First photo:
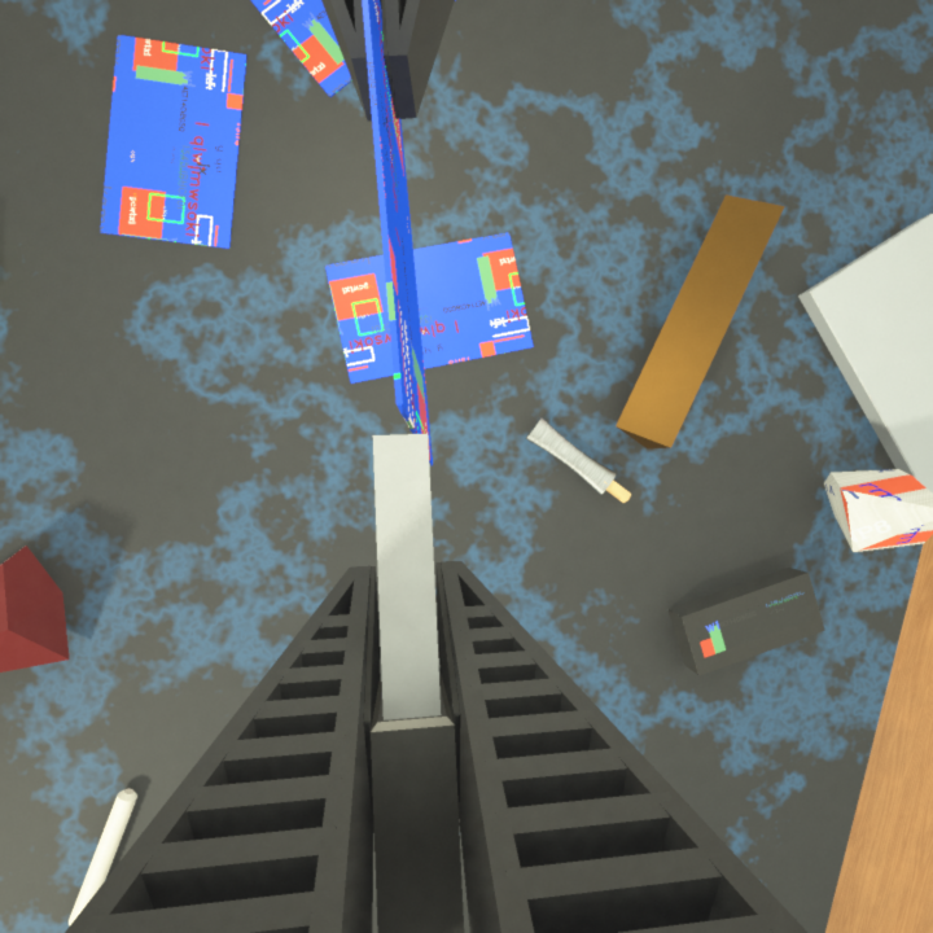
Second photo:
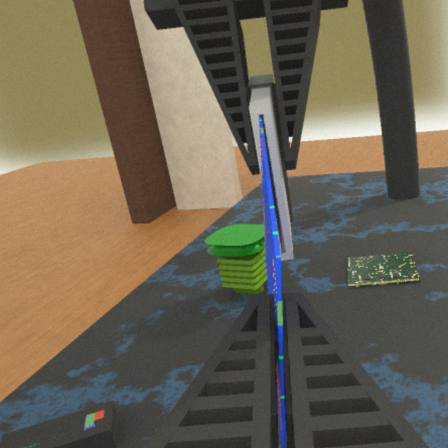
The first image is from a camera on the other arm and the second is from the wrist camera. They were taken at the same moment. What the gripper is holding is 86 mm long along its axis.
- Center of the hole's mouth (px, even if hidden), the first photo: (401, 461)
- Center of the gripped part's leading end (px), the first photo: (419, 443)
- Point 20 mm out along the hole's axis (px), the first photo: (397, 352)
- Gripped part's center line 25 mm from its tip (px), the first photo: (407, 310)
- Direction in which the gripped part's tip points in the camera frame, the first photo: [0.10, 0.98, -0.15]
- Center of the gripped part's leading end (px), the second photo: (263, 191)
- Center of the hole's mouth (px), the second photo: (273, 189)
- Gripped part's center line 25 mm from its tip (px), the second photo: (267, 225)
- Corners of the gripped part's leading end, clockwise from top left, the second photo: (259, 121), (261, 121), (267, 252), (265, 252)
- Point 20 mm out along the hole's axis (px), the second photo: (273, 211)
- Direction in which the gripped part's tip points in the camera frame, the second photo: [-0.15, -0.46, 0.87]
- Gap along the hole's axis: 3.0 mm
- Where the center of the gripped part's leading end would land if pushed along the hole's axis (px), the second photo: (263, 188)
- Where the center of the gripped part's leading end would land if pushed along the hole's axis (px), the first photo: (420, 460)
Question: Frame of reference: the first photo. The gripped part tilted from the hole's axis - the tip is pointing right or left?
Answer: Right
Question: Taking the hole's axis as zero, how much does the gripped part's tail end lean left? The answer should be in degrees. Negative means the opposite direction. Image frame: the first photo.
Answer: +2.5
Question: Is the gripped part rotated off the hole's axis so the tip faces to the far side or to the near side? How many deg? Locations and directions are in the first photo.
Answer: Near side, 3.1°
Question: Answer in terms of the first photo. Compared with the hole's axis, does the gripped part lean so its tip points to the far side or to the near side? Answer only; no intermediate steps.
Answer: Near side
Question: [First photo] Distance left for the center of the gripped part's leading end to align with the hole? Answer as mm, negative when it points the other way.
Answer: +3.3
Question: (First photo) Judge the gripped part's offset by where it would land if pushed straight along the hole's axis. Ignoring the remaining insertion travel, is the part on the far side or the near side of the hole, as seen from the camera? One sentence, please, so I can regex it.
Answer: It is on the near side.
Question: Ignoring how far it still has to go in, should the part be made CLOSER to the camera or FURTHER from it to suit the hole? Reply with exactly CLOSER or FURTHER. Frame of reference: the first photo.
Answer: FURTHER
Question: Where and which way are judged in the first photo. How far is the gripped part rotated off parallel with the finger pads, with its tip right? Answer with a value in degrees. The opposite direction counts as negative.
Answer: +2.6
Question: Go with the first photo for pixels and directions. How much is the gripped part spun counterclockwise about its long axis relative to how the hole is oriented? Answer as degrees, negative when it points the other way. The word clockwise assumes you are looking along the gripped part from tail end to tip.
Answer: -6.8
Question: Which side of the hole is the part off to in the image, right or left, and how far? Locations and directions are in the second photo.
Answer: Left, 3.4 mm
